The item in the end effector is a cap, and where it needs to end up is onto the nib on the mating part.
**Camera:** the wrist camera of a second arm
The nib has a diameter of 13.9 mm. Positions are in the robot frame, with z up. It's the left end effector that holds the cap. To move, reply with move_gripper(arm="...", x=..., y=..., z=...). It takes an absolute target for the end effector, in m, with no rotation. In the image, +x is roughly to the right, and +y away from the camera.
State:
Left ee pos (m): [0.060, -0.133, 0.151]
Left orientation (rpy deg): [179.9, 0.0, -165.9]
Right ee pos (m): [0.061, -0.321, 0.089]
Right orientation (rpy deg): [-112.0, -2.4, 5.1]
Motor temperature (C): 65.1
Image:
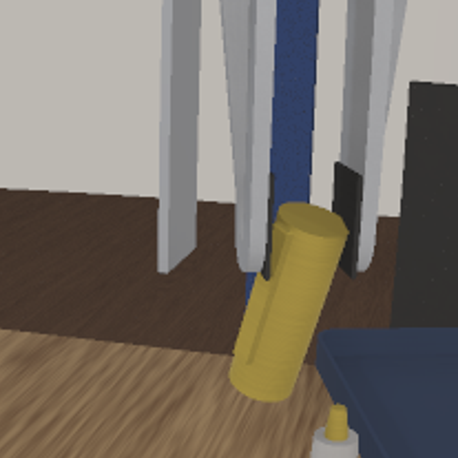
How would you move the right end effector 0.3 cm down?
move_gripper(arm="right", x=0.061, y=-0.321, z=0.086)
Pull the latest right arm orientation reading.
[-112.0, -2.4, 5.1]
